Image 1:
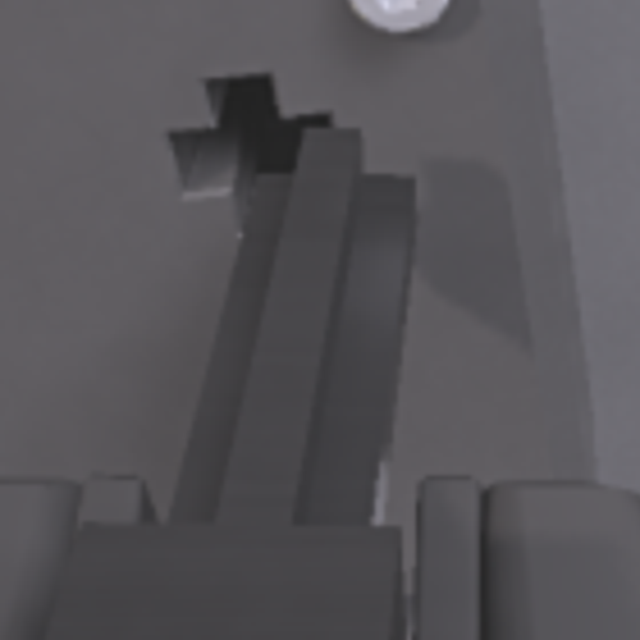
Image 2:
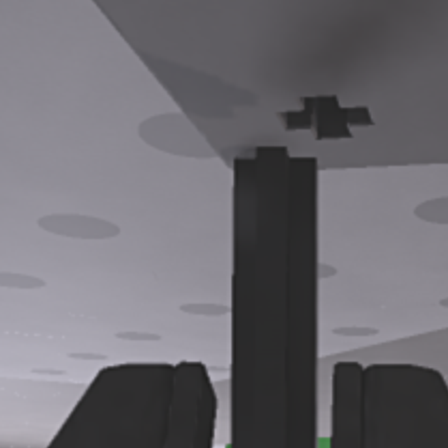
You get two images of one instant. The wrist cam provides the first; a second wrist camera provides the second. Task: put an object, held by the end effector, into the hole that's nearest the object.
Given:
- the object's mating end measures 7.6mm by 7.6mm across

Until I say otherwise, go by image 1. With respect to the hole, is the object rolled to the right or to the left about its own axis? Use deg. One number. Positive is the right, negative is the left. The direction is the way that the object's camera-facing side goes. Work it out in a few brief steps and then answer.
Across its tip, its midline runs from (260, 197) to (416, 199)
Matched to the hole, that would run from (262, 207) to (415, 190)
So it's rolled about 8° to the right
Final answer: 8

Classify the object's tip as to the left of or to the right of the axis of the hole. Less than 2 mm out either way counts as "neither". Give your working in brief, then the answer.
Tip at (338, 198), hole at (255, 156)
Gap along the axis ≈ 4.4 mm
Pushed straight in, it lands at (345, 156)
Its miss has a component of 88.0 px to the right
Scale that way ≈ 19.97 px/mm
Offset = 88.0 / 19.97 = 4.4 mm
Final answer: Right

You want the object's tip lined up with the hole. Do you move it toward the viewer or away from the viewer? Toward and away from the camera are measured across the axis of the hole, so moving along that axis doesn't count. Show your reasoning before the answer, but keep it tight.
Image 1: tip at (338, 198), hole at (255, 156)
Image 2: tip at (276, 163), hole at (325, 118)
Let g be the gap along the axis, d the offset away from image 1's camera, and s the offset to the right in image 1
s ≈ 4.4 mm
In image 1 it looks 0.9 mm out along the axis: 0.48 g + 0.87 d - 0.04 s = 0.9
In image 2 it looks 4.1 mm out along the axis: 0.91 g - 0.42 d - 0.08 s = 4.1
Solving: g = 4.4 mm, d = -1.2 mm
Final answer: Away

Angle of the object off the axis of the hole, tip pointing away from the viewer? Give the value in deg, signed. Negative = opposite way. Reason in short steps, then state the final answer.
If it were straight, the object would be seen about 30° from end-on
It's seen about 30° from end-on
Its tail end leans 30 - 30 = 0°
Final answer: 0
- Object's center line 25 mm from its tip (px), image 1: (276, 528)
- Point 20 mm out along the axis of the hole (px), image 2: (323, 328)
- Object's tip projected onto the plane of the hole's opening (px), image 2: (277, 118)

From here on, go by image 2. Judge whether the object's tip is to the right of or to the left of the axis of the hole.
Left
